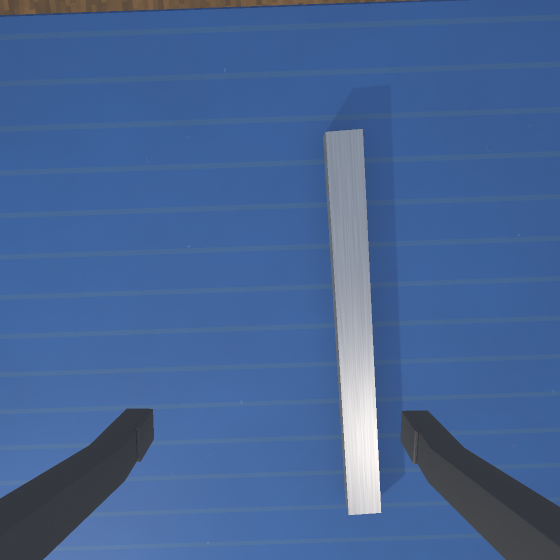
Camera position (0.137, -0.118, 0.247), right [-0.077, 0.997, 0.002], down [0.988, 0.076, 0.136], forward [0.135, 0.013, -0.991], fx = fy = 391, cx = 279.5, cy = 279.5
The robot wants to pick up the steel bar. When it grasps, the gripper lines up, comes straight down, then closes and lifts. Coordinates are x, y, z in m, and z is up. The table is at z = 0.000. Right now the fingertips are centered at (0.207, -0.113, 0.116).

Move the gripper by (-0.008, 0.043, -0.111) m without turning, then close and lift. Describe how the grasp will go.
It's held firmly, and lifts cleanly.
